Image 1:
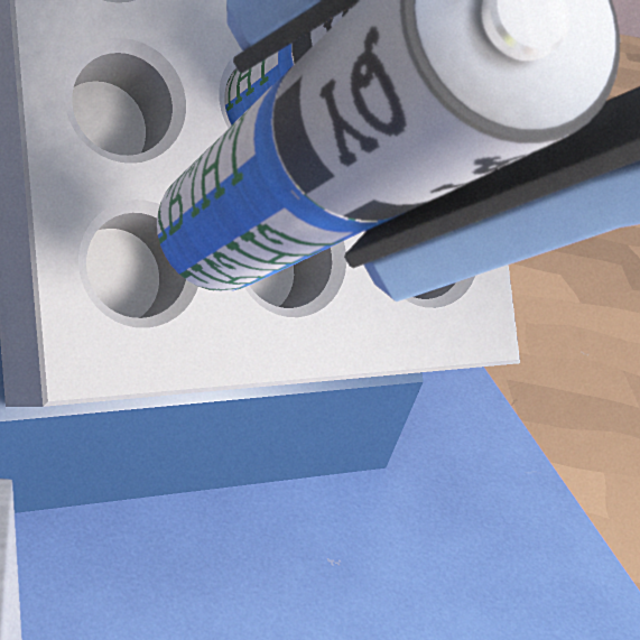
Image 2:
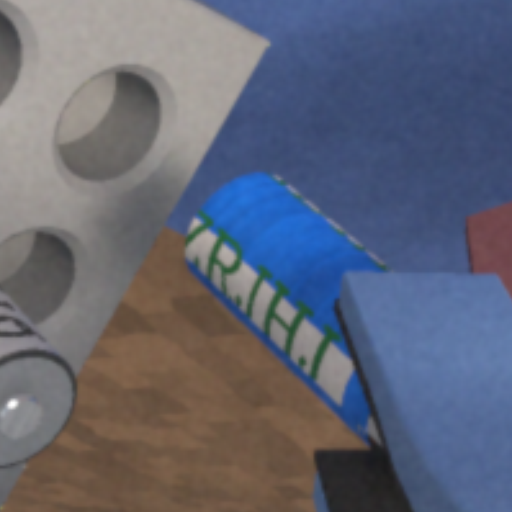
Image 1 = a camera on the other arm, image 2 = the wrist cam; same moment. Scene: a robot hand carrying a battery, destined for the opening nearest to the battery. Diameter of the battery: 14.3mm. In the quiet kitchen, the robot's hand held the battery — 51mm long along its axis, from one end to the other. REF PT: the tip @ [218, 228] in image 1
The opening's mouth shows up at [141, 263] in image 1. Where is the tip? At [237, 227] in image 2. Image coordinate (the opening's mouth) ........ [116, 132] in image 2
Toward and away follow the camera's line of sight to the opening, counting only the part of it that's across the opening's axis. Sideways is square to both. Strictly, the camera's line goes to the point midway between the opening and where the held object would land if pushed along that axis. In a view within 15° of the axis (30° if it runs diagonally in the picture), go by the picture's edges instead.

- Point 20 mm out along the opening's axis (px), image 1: [195, 237]
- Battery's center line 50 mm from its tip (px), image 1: [517, 21]
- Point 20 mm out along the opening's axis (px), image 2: [202, 202]
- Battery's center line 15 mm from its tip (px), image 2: [319, 301]
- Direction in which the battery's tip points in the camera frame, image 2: [-0.48, -0.56, 0.67]
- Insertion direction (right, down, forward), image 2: [-0.47, -0.50, 0.73]
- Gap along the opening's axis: 26.9 mm
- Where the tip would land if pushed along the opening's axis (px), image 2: [117, 130]
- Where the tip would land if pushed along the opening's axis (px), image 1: [140, 265]
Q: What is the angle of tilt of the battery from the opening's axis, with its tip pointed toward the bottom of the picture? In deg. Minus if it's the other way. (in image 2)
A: -2
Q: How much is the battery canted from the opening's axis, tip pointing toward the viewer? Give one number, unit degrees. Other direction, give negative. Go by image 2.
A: 4
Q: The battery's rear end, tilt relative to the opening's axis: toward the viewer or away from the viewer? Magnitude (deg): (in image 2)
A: Away, 4°
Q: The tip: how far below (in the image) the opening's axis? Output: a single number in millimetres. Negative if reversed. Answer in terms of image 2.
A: -0.3
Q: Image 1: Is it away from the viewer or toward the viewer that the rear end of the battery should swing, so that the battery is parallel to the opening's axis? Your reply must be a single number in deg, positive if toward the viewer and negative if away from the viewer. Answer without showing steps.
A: -2
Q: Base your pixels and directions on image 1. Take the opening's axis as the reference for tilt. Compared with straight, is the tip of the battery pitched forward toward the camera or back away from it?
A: The tip is pitched back away from the camera.
